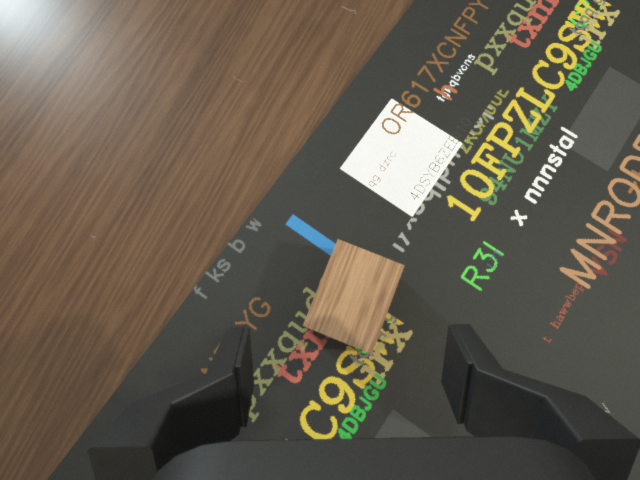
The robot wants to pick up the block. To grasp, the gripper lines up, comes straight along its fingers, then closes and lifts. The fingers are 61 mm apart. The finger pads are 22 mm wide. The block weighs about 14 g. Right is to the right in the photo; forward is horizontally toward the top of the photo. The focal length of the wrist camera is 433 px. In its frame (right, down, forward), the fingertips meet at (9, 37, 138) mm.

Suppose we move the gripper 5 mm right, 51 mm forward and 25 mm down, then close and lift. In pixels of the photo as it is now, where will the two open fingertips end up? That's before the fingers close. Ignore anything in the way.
(278, 219) and (431, 217)

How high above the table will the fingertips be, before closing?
25 mm

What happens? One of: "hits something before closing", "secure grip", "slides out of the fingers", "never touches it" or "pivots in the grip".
slides out of the fingers

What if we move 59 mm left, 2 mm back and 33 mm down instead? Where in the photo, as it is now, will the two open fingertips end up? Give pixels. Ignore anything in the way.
(112, 357) and (268, 355)
